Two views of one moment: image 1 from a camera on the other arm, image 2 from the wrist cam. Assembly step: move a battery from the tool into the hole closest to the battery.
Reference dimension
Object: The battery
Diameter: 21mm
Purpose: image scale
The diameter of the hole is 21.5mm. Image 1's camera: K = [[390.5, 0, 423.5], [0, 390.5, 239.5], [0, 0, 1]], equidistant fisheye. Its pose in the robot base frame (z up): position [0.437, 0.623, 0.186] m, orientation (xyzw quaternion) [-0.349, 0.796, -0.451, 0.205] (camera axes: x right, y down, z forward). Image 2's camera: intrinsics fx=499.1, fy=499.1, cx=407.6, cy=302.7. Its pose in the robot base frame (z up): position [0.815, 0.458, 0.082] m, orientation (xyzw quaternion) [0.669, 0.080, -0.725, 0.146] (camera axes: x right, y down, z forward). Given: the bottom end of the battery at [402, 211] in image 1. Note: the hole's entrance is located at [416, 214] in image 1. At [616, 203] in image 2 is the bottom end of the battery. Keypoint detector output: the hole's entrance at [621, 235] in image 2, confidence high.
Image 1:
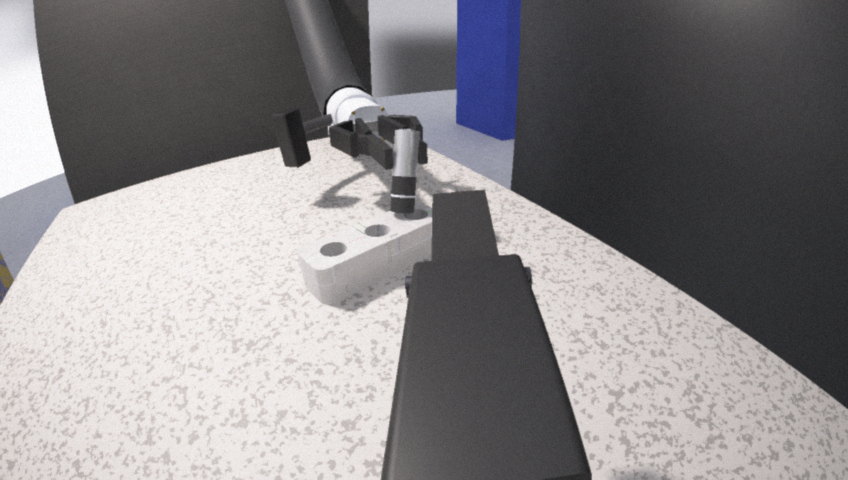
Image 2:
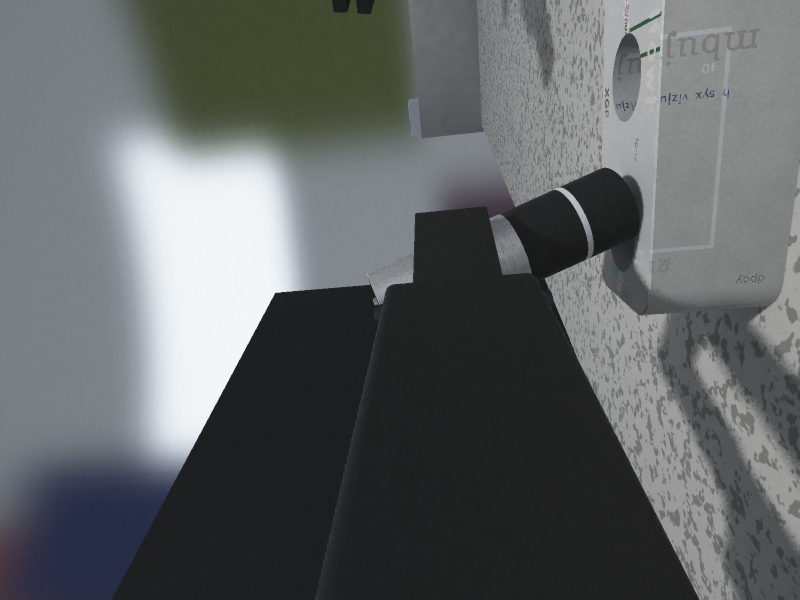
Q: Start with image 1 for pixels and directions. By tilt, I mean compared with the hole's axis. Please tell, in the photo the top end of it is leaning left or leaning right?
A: right
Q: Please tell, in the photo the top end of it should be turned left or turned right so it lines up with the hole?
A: left
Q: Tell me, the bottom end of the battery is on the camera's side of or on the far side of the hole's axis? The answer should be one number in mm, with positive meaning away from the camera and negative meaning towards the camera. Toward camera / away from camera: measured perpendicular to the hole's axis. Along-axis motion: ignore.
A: -1.5
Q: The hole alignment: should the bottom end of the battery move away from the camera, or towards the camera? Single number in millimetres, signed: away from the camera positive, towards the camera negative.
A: +1.5
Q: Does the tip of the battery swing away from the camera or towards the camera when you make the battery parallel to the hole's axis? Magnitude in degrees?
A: 19.8° away
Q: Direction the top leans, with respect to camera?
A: Away from the camera.
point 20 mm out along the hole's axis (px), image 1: [415, 193]
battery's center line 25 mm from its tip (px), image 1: [403, 183]
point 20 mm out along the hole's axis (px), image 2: [550, 241]
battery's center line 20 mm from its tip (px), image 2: [550, 233]
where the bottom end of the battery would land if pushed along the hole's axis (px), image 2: [630, 202]
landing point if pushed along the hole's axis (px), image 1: [402, 215]
